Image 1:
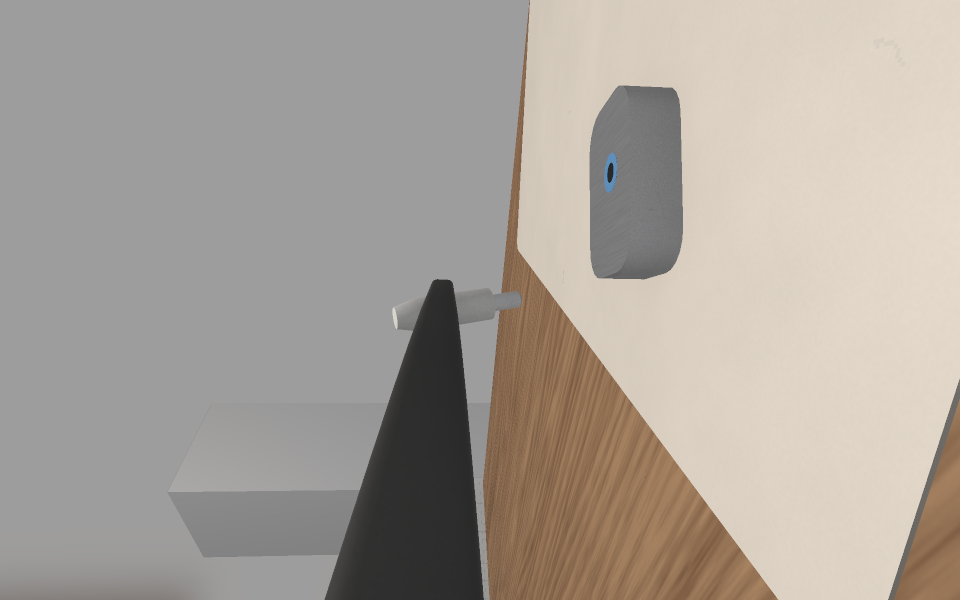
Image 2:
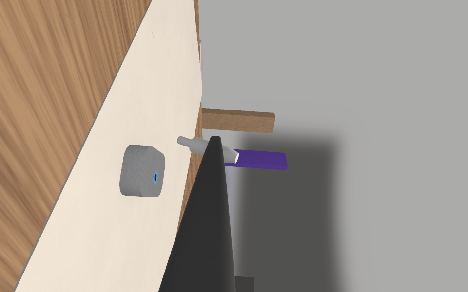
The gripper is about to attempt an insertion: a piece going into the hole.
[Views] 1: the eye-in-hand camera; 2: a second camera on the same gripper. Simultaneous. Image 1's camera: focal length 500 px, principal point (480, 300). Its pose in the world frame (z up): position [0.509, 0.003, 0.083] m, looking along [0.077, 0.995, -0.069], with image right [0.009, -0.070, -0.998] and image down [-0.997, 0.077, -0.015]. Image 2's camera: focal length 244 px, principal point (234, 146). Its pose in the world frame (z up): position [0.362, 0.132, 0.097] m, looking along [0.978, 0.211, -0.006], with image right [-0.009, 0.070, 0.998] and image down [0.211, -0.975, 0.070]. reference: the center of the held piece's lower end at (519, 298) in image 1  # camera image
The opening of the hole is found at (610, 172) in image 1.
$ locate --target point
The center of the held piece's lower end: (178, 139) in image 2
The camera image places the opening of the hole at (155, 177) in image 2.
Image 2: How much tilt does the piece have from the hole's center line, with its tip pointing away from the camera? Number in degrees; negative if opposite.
12
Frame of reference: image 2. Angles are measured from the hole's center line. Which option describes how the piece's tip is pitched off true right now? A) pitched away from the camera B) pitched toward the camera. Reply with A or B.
A
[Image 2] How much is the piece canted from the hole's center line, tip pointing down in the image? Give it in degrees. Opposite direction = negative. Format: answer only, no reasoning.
-14
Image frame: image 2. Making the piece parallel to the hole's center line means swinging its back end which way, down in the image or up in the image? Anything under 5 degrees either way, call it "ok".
Up
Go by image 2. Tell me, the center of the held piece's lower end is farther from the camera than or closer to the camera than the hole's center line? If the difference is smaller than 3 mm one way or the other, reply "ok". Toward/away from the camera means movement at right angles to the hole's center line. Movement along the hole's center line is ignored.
Closer
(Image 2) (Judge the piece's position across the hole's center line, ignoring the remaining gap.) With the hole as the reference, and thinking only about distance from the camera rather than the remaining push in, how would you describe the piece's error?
Closer to the camera than the target
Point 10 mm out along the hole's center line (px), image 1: (577, 171)
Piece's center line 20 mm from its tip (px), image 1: (463, 307)
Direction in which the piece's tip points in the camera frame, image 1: [0.93, -0.14, 0.34]
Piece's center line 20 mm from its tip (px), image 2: (205, 148)
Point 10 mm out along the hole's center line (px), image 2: (167, 177)
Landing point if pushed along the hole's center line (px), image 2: (144, 137)
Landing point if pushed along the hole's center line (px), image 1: (588, 299)
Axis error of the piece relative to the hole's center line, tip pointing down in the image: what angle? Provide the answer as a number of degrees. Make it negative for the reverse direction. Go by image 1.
-7
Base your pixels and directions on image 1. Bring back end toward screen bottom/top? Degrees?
Toward screen top, 7°
